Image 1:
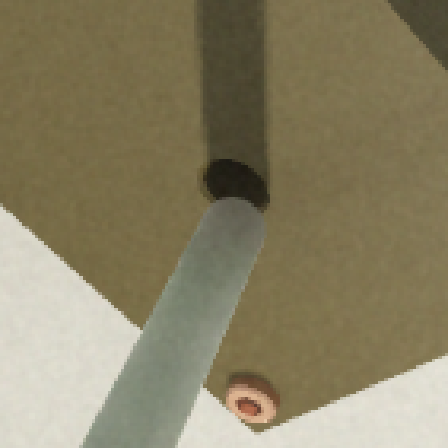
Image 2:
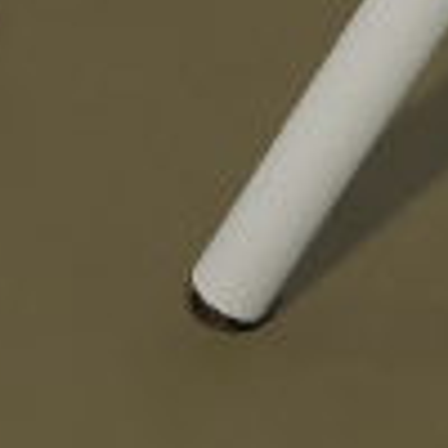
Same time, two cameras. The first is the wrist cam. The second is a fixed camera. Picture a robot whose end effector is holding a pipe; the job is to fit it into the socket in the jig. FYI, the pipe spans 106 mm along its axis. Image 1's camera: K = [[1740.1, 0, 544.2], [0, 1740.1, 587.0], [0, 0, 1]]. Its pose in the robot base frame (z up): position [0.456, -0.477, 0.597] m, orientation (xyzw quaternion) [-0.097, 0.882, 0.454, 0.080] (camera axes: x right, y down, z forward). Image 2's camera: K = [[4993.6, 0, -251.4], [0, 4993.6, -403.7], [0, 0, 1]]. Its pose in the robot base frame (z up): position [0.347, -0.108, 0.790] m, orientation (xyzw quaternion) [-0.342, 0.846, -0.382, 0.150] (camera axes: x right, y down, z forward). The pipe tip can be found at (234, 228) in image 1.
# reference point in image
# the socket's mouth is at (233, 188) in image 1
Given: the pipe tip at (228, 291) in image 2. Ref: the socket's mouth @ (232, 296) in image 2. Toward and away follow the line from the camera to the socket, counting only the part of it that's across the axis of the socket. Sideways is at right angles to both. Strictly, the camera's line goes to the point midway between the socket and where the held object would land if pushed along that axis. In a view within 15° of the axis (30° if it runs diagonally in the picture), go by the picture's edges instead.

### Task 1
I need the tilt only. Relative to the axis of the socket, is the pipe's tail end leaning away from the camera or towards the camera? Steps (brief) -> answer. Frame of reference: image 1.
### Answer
If it were straight, the pipe would be seen about 48° from end-on
It's seen about 21° from end-on
Its tail end leans 48 - 21 = 27° towards the camera, so its tip points away from the camera
Final answer: towards
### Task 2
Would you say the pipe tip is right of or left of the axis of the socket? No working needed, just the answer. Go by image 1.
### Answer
right
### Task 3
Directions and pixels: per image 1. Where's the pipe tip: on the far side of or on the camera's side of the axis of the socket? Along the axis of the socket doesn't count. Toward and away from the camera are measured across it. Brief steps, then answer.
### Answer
Image 1: tip at (234, 228), socket at (233, 188)
Image 2: tip at (228, 291), socket at (232, 296)
Let g be the gap along the axis, d the offset away from image 1's camera, and s the offset to the right in image 1
s ≈ 2.0 mm
In image 1 it looks 3.8 mm out along the axis: 0.73 g + 0.69 d = 3.8
In image 2 it looks 0.3 mm out along the axis: 0.65 g - 0.42 d - 0.63 s = 0.3
Solving: g = 3.5 mm, d = 1.8 mm
Final answer: far side
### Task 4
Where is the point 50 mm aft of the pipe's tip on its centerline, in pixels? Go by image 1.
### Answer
(143, 417)
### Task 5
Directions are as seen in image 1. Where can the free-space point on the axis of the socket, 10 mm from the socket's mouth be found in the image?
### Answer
(202, 249)
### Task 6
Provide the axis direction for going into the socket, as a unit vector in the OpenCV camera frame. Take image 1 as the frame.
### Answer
[0.23, -0.79, 0.58]
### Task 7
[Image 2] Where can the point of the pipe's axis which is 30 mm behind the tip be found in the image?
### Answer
(396, 27)
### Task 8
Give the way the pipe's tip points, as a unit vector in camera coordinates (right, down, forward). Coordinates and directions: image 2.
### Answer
[-0.42, 0.79, 0.45]
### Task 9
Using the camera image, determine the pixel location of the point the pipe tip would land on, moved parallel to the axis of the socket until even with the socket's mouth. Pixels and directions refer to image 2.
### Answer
(225, 318)
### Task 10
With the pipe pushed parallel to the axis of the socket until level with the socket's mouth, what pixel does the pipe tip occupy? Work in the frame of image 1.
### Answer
(244, 207)
